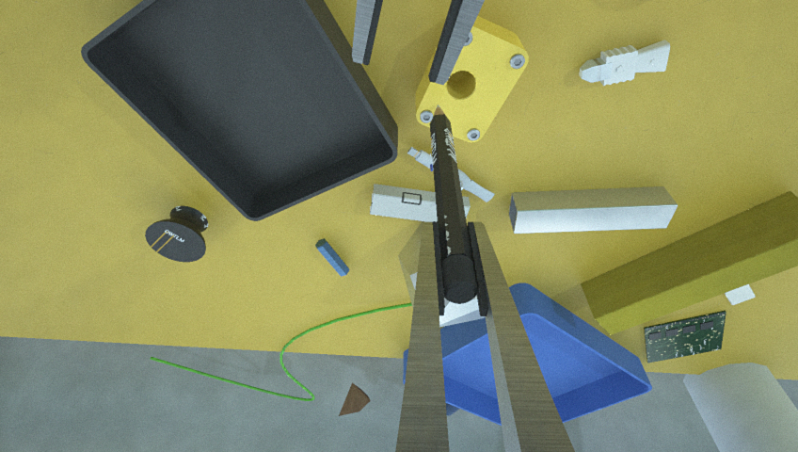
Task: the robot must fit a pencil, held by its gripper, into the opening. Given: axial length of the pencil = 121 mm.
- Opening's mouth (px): [461, 85]
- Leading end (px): [438, 105]
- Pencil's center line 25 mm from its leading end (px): [440, 129]
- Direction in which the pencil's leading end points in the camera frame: [0.02, -0.66, 0.76]
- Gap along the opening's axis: 0.9 mm
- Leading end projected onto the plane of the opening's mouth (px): [437, 104]
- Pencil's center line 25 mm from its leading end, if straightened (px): [441, 131]

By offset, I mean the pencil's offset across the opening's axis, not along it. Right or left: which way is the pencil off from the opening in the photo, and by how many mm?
Left, 12.8 mm

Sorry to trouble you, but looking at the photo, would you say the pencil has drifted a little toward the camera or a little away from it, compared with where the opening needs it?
away

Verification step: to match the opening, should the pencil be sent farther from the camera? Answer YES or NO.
NO

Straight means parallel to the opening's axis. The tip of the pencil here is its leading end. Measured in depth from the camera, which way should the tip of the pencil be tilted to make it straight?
Toward the camera

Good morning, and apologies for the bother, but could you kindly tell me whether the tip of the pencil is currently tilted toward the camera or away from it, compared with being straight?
Away
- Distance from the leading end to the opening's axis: 14.7 mm
